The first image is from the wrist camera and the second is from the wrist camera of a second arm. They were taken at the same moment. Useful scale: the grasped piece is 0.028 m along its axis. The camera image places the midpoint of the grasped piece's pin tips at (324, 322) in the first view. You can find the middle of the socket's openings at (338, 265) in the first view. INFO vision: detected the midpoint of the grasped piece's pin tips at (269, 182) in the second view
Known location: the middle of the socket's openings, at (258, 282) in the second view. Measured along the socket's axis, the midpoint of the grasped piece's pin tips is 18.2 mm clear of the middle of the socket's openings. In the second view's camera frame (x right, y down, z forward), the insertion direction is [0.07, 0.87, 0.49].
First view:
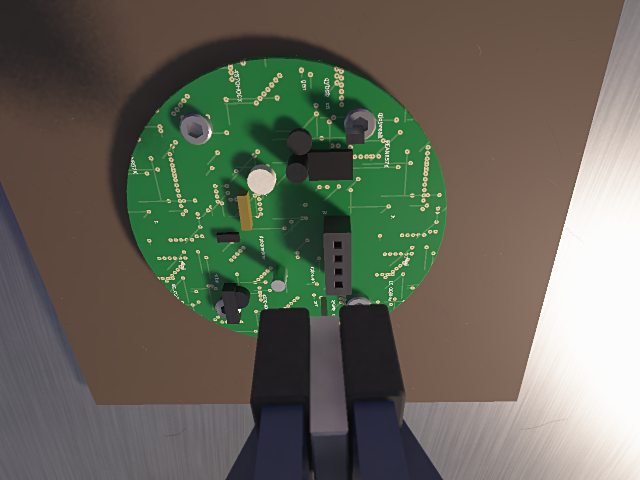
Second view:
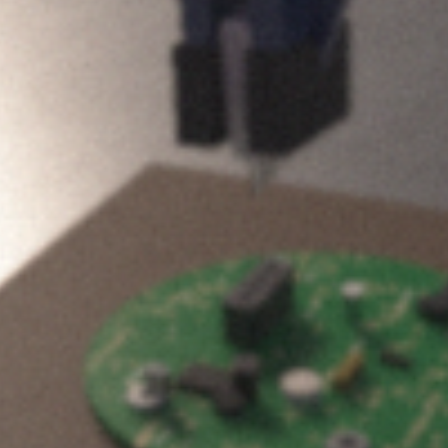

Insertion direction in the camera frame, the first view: [0.02, -0.50, 0.87]
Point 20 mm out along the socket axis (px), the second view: (254, 170)
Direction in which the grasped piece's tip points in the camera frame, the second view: [0.11, 0.88, 0.47]
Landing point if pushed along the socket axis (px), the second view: (272, 285)
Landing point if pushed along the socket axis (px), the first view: (325, 265)
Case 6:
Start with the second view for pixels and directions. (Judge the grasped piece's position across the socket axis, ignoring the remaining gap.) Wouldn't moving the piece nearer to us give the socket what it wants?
No
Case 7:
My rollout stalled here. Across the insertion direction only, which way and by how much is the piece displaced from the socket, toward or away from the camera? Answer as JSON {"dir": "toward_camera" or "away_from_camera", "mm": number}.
{"dir": "toward_camera", "mm": 1.2}
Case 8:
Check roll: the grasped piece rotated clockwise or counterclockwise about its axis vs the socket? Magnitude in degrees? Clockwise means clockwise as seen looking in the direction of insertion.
0°
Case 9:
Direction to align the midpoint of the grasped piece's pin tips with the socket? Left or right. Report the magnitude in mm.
2.4 mm left
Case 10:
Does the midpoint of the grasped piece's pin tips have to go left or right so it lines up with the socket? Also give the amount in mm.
2.4 mm left
